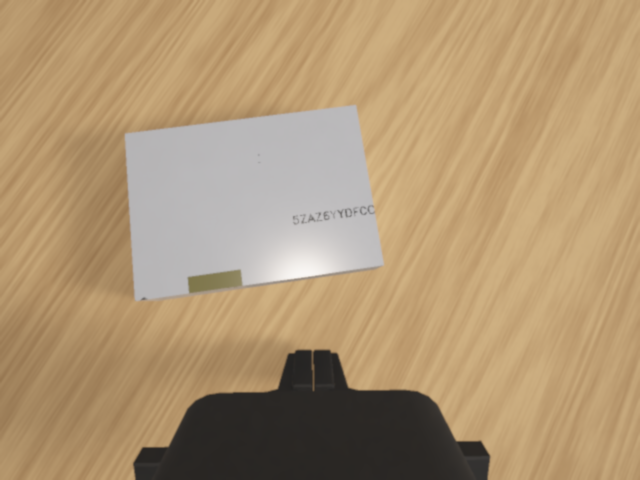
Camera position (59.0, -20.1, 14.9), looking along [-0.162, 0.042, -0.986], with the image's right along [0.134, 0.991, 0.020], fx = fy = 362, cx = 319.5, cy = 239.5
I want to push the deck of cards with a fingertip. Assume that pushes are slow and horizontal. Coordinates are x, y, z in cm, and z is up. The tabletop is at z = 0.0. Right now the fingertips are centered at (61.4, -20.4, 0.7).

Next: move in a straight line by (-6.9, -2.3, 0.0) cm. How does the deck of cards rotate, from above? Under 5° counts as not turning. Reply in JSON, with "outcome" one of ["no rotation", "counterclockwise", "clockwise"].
{"outcome": "clockwise"}
